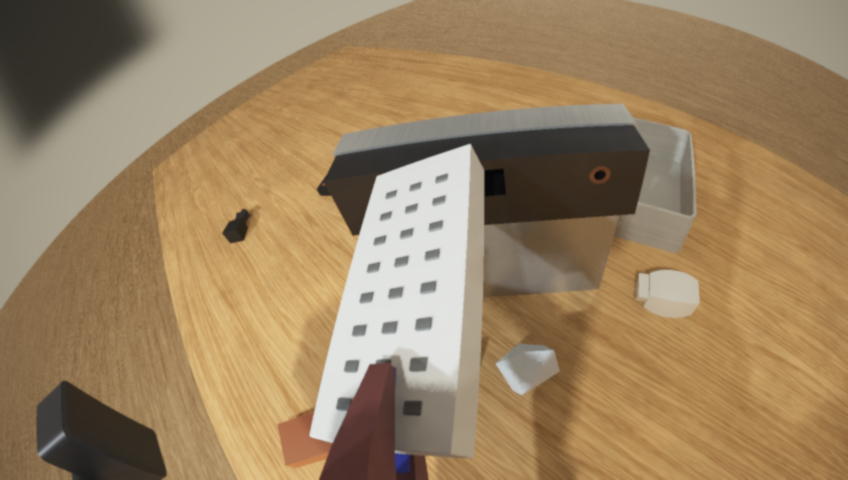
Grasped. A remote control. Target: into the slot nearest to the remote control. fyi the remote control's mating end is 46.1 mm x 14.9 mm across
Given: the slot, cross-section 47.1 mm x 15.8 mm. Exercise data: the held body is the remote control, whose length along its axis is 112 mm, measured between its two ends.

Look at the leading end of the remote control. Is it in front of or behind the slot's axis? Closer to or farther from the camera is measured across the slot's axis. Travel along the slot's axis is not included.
In front
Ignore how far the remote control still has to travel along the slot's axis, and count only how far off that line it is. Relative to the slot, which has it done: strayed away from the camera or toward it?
toward
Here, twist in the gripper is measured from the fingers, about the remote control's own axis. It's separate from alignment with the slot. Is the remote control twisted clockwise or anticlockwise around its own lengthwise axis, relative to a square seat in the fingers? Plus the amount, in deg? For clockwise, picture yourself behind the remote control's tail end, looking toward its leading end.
Anticlockwise, 15°
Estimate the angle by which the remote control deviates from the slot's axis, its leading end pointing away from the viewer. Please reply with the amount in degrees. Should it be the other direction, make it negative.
-3
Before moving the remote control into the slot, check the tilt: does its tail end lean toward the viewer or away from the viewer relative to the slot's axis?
Away
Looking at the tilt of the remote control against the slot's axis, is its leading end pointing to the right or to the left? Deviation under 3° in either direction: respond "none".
none
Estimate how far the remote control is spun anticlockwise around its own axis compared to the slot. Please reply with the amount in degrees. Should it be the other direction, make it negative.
15
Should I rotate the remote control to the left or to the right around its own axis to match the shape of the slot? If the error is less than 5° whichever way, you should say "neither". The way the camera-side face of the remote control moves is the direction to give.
Right
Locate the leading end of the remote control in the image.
(429, 172)
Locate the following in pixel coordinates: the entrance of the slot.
(454, 186)
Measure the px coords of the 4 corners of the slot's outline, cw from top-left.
(401, 179), (503, 168), (506, 194), (410, 203)
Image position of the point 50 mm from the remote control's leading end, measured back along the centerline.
(414, 266)
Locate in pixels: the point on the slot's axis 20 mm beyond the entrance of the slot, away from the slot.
(452, 216)
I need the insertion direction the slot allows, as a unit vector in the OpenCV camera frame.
[0.10, -0.75, 0.65]
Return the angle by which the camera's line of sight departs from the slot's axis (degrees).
40°
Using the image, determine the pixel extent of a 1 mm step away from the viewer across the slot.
1.6
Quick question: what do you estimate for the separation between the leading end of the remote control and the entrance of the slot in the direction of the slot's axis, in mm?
3.0 mm
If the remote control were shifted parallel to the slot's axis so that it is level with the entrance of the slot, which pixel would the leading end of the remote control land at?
(429, 168)
